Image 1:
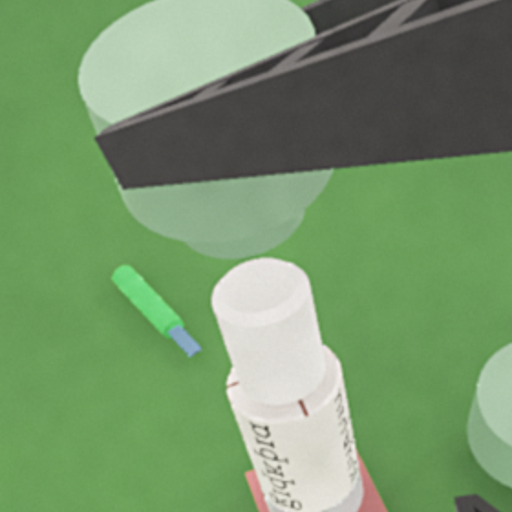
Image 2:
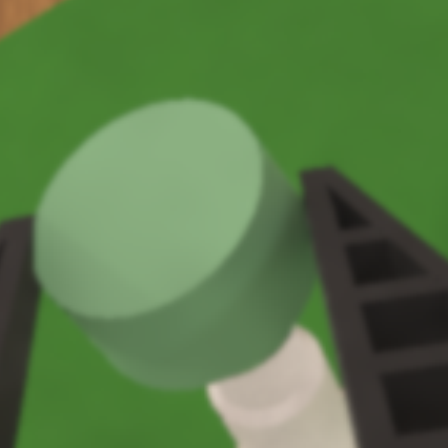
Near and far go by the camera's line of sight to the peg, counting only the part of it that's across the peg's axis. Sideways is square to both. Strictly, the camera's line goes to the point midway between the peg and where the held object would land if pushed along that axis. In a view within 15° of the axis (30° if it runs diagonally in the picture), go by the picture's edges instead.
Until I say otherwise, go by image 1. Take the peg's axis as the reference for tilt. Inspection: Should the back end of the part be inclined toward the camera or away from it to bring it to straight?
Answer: The back end should be inclined 7.0° away from the camera.

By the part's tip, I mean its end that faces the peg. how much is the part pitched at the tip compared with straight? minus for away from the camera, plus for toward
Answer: -7.0°
